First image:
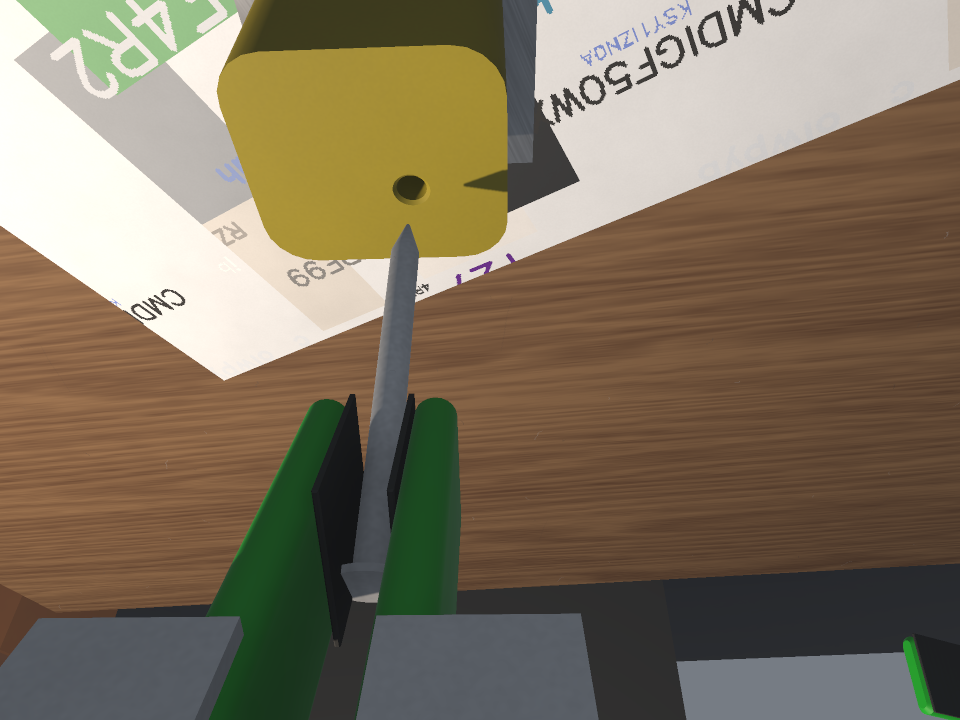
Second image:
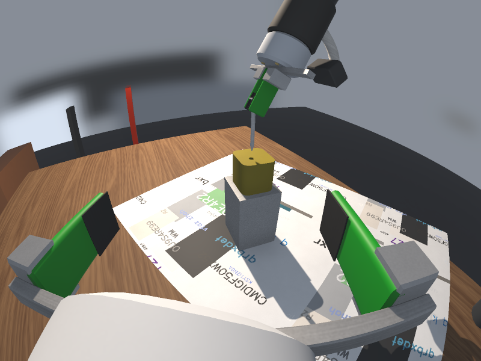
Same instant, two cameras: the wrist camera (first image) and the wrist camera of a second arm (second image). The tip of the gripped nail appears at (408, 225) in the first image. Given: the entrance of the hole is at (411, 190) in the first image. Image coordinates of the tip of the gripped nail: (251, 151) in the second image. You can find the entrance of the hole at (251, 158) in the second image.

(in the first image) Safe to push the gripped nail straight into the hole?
Yes. It's lined up and straight, so push it straight in.
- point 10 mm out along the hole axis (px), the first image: (408, 224)
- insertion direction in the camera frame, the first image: [0.00, -0.78, 0.62]
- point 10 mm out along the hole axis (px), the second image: (251, 151)
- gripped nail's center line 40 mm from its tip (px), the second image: (253, 120)
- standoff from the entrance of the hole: 10.3 mm
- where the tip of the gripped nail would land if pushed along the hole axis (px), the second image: (251, 158)
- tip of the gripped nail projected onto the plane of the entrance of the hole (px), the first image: (411, 190)
